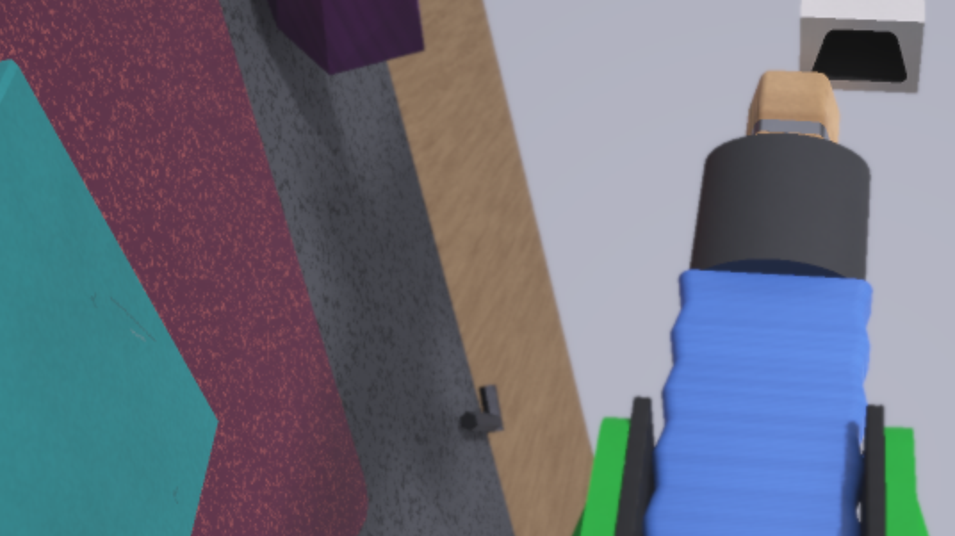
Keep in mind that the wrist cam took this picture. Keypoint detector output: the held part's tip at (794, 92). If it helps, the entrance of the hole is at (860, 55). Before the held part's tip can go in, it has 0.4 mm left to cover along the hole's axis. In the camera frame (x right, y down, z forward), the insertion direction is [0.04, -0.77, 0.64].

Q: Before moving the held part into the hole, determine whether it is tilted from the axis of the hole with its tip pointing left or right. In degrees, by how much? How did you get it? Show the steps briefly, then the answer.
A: Tip at (794, 92)
50 mm back along its center line: (766, 392)
If it were straight, that would be at (775, 377)
The difference has a component of 8.8 px left
At about 9.33 px/mm, that's 8.8 / 9.33 = 0.9 mm
Its rear end leans asin(0.9 / 50) = 1° that way, so its tip points right
=> right, 1°
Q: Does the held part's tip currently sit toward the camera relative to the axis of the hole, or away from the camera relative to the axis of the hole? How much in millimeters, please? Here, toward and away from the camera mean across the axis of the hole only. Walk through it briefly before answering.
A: Tip at (794, 92), hole at (860, 55)
Gap along the axis ≈ 0.4 mm
Pushed straight in, it lands at (794, 90)
Its miss has a component of 38.0 px away from the camera
Scale that way ≈ 6.68 px/mm
Offset = 38.0 / 6.68 = 5.7 mm
=> away, 5.7 mm
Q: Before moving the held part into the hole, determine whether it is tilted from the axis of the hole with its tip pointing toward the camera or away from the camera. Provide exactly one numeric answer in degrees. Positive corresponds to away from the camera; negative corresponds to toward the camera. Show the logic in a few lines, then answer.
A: If it were straight, the held part would be seen about 36° from end-on
It's seen about 39° from end-on
Its rear end leans 39 - 36 = 3° away from the camera, so its tip points toward the camera
=> -3
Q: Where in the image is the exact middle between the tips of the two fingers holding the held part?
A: (759, 440)
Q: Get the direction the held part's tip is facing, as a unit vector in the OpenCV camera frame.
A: [0.06, -0.80, 0.60]
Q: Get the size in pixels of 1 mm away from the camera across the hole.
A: 6.8
